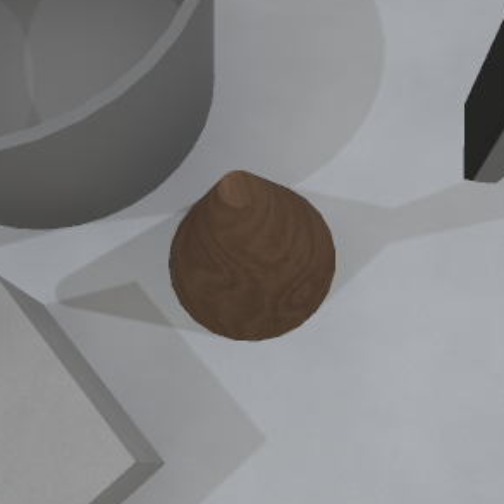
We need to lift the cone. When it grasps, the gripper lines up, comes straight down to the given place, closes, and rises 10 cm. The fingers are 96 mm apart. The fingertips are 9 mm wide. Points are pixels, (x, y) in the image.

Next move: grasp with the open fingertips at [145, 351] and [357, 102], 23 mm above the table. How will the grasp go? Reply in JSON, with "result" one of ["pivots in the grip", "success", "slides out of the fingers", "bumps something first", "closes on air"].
{"result": "success"}
